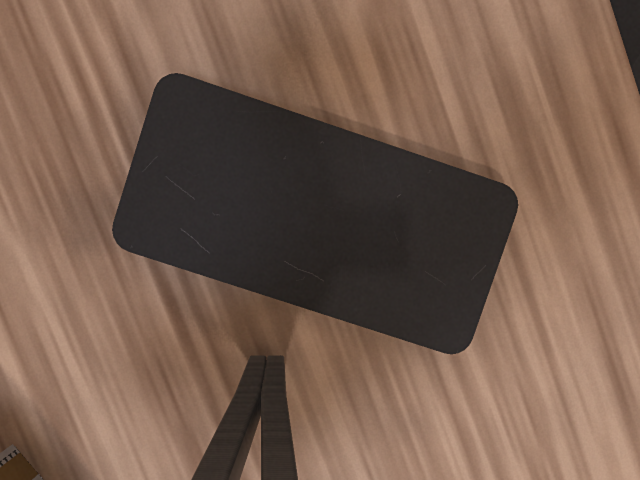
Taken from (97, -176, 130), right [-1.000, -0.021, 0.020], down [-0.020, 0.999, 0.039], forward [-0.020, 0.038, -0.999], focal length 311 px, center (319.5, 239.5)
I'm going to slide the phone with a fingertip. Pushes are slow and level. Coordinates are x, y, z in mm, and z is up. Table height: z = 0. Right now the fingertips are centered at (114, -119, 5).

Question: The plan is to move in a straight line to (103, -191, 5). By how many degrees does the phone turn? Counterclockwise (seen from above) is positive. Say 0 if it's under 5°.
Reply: -14

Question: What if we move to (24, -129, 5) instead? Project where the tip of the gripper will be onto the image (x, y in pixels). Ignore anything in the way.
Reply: (487, 345)
